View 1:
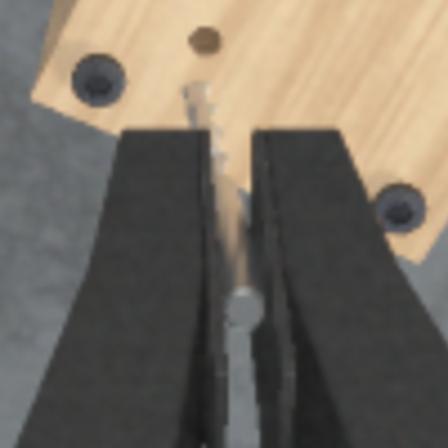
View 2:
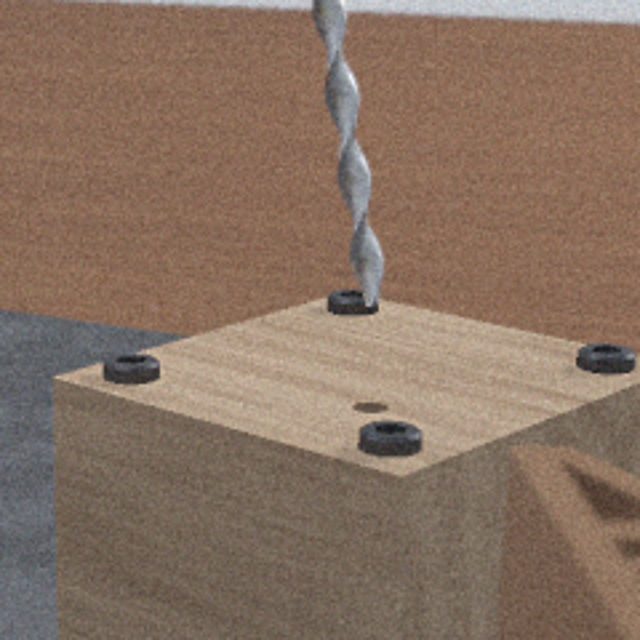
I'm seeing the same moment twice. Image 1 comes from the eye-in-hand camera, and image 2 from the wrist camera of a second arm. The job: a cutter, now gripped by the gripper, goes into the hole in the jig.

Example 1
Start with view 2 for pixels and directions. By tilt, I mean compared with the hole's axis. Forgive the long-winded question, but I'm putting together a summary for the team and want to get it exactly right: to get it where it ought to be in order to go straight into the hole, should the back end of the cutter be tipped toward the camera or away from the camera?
Toward
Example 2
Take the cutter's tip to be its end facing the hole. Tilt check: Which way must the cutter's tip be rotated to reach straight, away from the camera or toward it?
The tip must be rotated 8° away from the camera.
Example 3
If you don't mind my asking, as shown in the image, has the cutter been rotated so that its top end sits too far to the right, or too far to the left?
Its top end sits 10° too far to the left.
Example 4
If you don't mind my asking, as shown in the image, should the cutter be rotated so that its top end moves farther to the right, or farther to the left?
Its top end should move 10° farther to the right.
